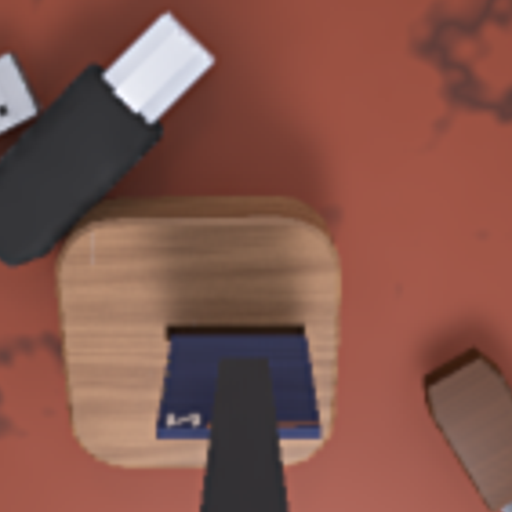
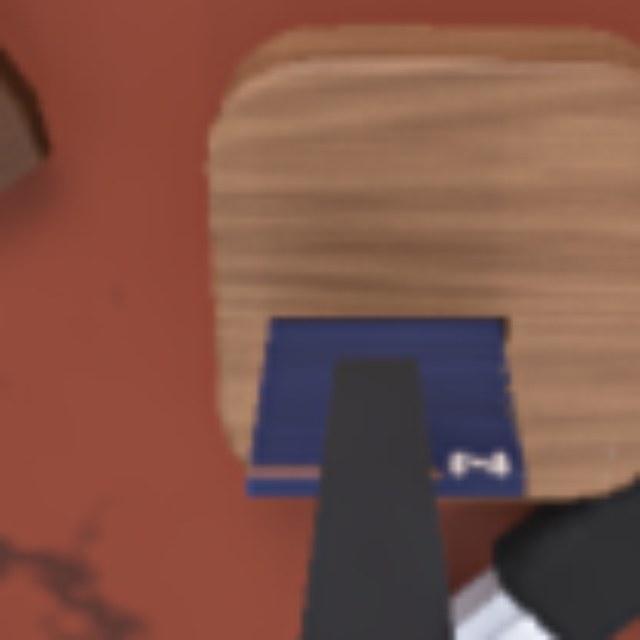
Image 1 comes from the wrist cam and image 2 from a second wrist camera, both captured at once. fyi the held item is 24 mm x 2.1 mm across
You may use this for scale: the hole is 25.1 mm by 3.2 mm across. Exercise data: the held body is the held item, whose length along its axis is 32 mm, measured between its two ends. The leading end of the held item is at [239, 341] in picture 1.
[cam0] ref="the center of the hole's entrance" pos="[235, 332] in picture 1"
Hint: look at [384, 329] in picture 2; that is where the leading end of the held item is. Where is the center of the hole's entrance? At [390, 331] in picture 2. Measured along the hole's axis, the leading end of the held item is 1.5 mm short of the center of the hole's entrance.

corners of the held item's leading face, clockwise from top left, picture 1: [171, 336], [307, 335], [306, 346], [171, 346]
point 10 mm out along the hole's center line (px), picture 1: [235, 357]
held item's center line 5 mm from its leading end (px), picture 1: [238, 353]
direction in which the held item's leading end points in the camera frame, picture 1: [0.00, -0.44, 0.90]
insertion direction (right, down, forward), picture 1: [-0.01, -0.43, 0.90]
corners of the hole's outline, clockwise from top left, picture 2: [271, 317], [510, 317], [509, 345], [272, 344]
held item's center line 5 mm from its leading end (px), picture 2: [384, 350]
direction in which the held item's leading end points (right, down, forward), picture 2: [0.00, -0.44, 0.90]
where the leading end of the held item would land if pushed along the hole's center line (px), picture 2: [384, 323]
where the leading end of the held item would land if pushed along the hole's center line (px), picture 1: [239, 337]

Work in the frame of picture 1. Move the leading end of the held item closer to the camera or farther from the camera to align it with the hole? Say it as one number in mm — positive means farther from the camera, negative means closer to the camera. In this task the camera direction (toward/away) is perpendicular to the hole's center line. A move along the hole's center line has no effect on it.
-1.0
